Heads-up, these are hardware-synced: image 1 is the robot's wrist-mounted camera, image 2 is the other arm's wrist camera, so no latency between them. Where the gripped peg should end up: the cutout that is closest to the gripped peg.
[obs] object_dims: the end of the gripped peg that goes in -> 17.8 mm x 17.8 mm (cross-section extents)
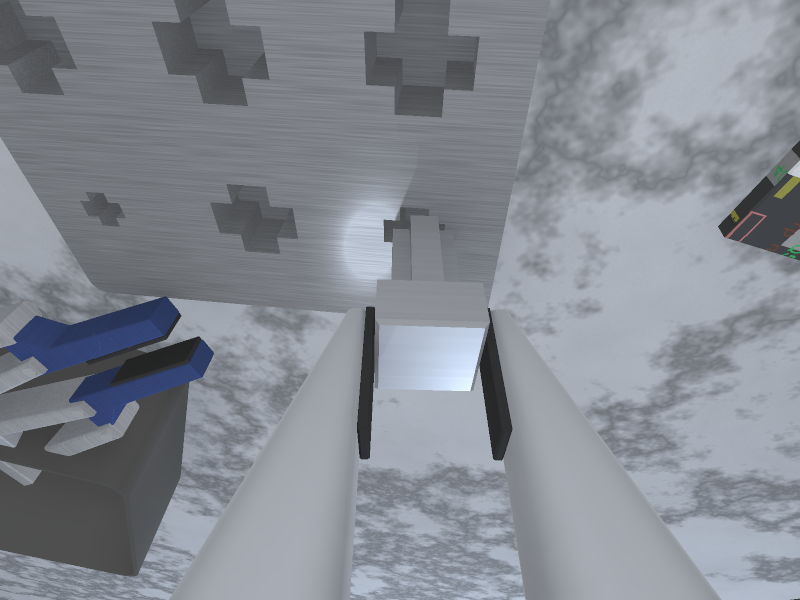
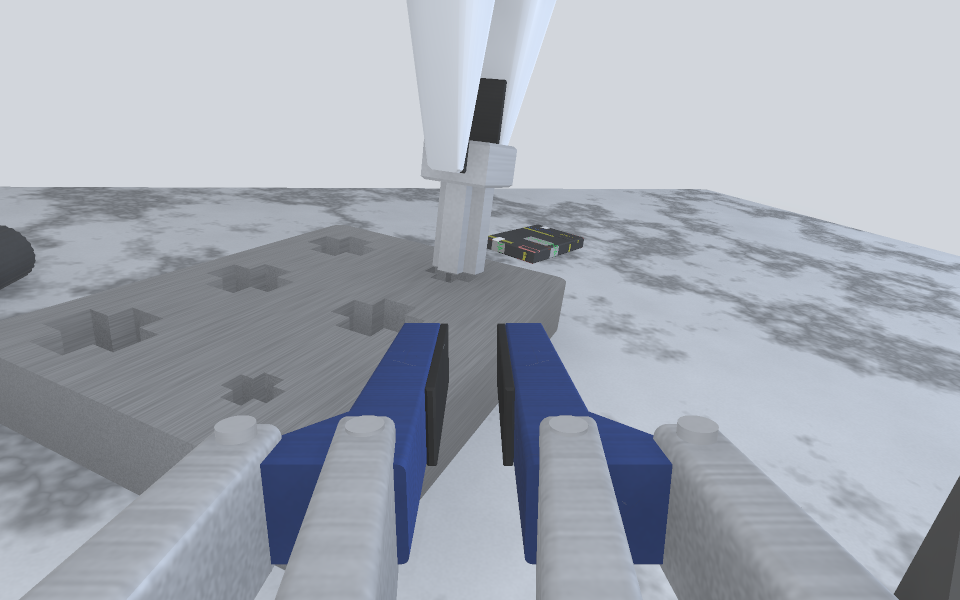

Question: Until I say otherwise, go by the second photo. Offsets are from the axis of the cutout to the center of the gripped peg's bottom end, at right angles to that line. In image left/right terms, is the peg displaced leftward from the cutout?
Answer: No

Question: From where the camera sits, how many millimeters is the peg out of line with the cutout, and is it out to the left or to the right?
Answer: 2 mm, to the right

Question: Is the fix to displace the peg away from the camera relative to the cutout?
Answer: No

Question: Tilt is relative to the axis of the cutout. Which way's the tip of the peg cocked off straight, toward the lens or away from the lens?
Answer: Toward
